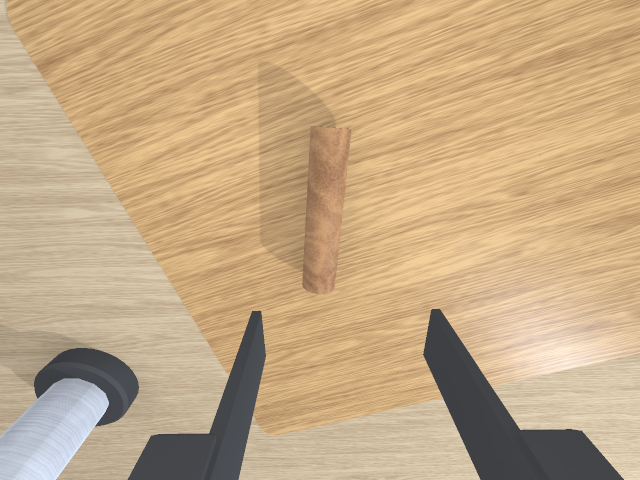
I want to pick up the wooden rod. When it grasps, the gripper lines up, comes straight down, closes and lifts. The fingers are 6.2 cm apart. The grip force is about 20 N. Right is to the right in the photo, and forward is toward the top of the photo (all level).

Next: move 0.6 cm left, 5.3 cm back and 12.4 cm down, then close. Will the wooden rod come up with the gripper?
Yes.

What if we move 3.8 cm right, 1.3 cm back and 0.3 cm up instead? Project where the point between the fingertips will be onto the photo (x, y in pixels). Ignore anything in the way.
(441, 362)

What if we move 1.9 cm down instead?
(341, 303)

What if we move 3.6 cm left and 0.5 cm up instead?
(248, 342)

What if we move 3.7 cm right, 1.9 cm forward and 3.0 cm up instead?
(504, 355)
